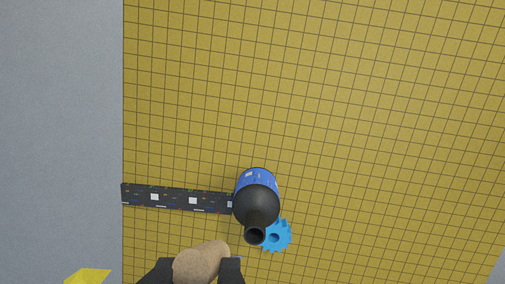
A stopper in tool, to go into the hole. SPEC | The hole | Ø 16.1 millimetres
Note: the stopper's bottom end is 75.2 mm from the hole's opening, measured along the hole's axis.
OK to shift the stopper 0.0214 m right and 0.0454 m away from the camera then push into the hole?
Not yet. Swing the stopper's rear end 16.7° right and 24.7° away from the camera, pivoting on its tip. Then make that move, and guide it straight in.

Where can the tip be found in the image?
[217, 253]

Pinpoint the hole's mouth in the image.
[254, 235]

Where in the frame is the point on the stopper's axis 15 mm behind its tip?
[202, 263]

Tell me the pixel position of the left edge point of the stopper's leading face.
[206, 250]

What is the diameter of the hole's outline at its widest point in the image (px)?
18 px

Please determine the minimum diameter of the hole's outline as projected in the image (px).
16 px

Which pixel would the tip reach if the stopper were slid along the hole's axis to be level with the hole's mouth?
[236, 185]

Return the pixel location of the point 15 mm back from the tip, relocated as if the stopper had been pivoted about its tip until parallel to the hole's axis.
[210, 280]

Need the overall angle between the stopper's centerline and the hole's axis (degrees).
29.5°
